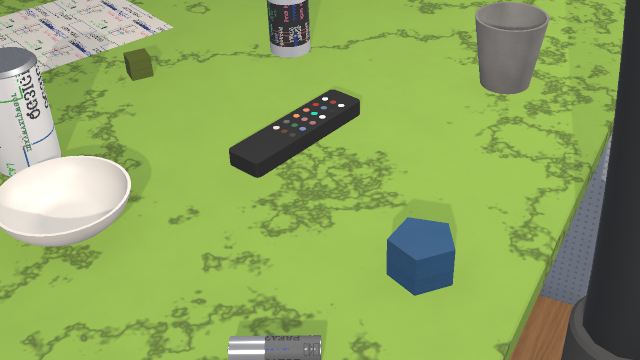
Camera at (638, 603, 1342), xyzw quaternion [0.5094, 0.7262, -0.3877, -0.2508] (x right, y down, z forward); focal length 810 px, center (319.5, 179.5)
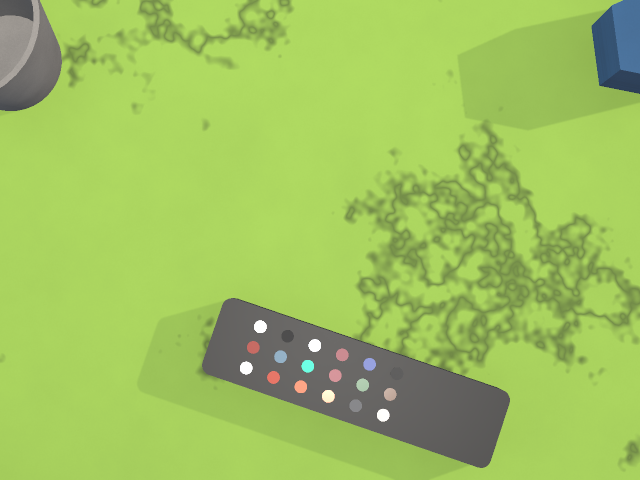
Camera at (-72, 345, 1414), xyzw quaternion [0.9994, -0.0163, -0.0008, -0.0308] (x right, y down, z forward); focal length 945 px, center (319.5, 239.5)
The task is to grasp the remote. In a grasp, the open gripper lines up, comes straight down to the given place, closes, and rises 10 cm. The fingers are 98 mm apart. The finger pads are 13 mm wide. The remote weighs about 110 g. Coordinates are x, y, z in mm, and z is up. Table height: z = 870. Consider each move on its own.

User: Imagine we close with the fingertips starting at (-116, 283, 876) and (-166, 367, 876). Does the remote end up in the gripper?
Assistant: No

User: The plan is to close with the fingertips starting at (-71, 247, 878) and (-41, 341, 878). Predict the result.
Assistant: It's held firmly, and lifts cleanly.

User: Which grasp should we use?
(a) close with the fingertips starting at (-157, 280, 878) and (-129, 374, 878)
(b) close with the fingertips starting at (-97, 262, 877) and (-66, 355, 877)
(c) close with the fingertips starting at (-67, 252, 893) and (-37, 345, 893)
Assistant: (b)
